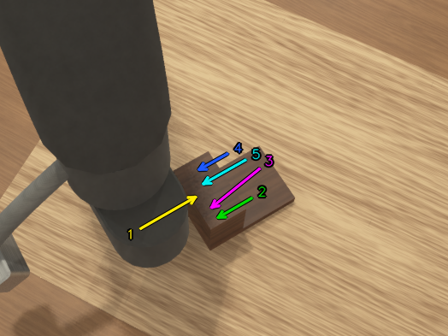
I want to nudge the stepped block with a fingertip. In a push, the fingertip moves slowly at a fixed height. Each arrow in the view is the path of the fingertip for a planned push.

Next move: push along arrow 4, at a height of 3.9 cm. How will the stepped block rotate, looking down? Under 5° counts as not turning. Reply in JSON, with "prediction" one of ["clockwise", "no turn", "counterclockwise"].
{"prediction": "counterclockwise"}
